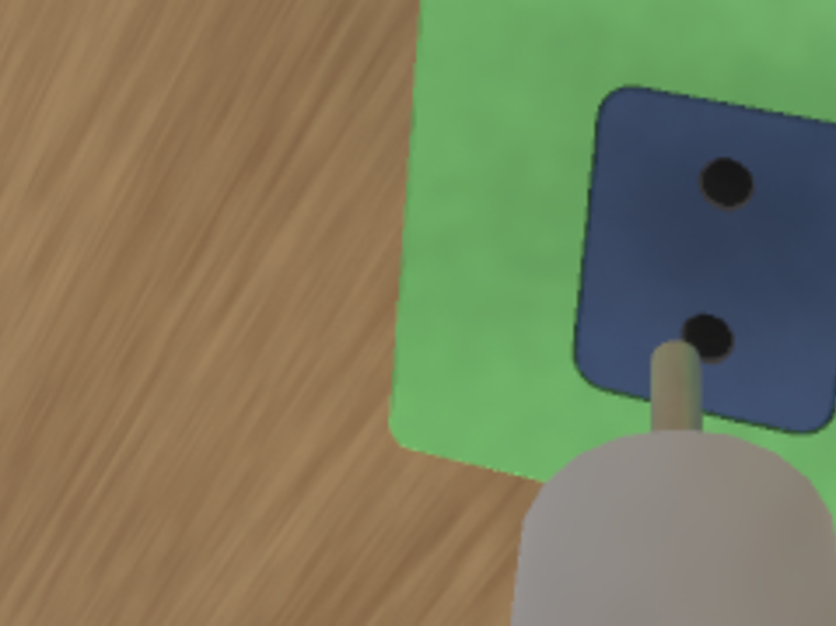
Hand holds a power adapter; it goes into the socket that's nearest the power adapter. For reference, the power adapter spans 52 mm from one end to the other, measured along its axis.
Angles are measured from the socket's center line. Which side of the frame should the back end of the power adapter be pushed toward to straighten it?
Left

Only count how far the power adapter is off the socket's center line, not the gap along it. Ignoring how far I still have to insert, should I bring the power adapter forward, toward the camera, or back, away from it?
I should bring it forward.

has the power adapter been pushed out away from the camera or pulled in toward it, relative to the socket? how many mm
pushed out away from the camera, 1.9 mm

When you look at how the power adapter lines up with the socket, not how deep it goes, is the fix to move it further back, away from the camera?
No

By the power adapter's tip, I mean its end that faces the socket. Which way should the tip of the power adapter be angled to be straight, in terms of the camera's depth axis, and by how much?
Away from the camera, 4°

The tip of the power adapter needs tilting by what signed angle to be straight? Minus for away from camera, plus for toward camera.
-4°

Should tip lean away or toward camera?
away

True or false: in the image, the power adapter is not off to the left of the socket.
True

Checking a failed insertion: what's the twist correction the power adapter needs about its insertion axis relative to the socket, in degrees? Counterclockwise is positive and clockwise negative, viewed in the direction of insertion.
-6°
